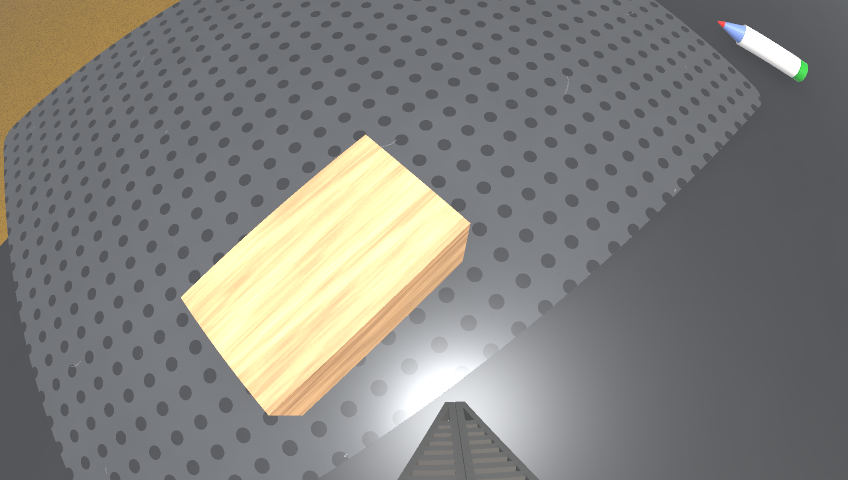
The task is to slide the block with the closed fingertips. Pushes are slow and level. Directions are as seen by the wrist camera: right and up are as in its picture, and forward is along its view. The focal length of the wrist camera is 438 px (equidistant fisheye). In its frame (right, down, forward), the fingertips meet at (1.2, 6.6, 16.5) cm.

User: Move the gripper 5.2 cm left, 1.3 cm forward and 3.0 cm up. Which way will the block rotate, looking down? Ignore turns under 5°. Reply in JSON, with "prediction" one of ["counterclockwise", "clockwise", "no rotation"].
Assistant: {"prediction": "clockwise"}
